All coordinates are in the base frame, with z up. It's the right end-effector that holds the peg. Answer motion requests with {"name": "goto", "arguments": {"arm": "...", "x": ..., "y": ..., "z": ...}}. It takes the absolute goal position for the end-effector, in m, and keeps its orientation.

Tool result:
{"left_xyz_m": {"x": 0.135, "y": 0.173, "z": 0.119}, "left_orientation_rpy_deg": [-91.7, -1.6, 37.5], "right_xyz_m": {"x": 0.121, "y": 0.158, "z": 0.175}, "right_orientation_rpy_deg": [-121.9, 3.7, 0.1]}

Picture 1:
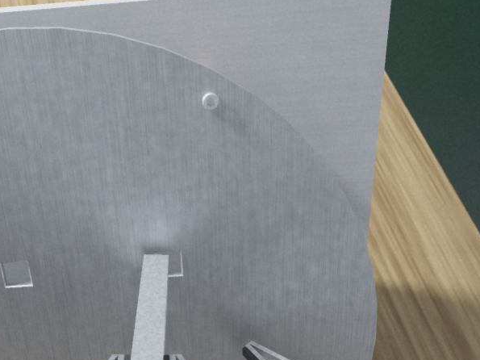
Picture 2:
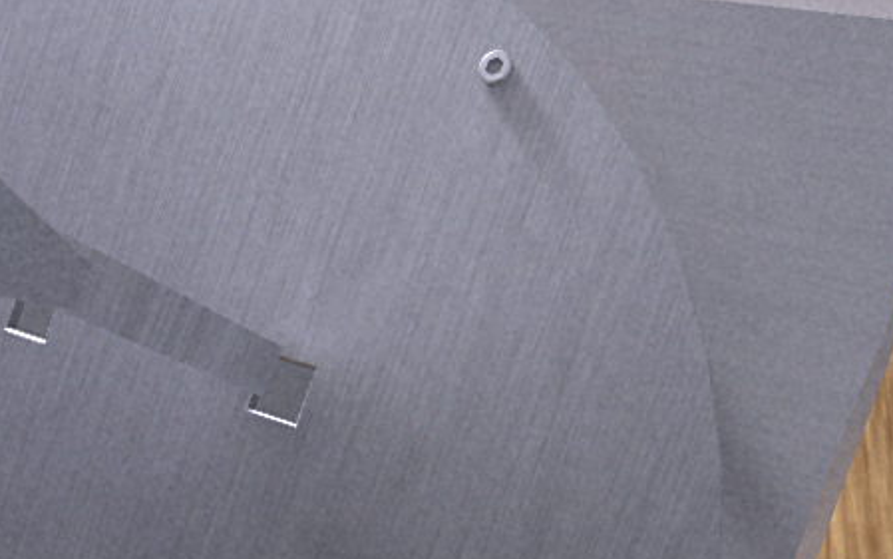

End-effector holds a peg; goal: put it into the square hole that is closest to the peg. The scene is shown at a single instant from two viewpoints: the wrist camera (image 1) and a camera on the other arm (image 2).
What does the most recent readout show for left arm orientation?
[-91.7, -1.6, 37.5]
